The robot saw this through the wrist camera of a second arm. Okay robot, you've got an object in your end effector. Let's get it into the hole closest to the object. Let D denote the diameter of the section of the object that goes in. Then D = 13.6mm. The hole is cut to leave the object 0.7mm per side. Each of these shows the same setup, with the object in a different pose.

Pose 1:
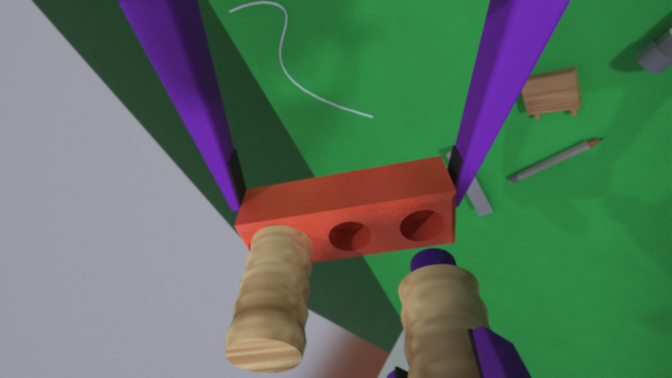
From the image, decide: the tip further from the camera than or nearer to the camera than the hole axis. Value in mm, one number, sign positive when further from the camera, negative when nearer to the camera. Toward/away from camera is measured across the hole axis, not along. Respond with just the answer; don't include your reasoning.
2.3

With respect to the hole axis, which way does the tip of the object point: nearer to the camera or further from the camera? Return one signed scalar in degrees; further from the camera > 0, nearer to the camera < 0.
4.9

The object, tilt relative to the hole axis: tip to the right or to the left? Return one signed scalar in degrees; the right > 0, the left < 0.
2.7

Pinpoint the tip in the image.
[432, 262]

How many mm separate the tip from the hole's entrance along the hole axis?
13.5 mm

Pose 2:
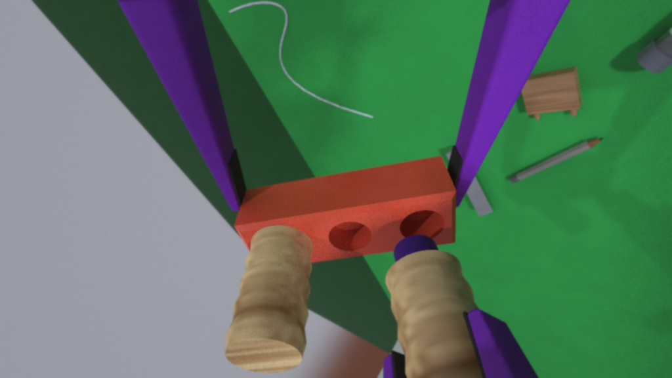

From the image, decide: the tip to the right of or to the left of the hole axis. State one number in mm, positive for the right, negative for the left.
-4.2

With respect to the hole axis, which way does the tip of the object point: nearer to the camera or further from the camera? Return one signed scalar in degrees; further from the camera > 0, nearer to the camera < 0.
0.7

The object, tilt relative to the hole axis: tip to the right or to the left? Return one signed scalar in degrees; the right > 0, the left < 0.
-4.1

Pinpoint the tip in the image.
[414, 249]

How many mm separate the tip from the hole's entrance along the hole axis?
9.3 mm

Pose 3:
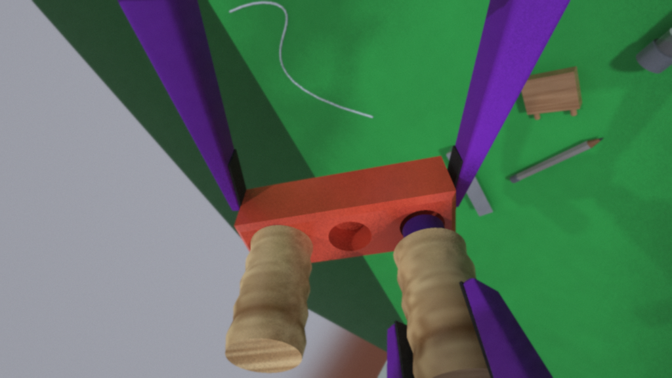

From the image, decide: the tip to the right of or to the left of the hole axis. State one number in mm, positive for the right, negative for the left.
0.0

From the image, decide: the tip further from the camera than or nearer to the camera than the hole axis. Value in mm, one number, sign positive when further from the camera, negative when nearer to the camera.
0.0

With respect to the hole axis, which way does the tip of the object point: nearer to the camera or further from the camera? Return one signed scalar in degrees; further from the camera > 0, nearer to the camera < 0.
0.0

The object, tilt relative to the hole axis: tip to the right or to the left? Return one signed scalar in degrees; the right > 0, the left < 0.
0.0

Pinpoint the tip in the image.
[422, 228]

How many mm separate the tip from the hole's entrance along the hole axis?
1.0 mm
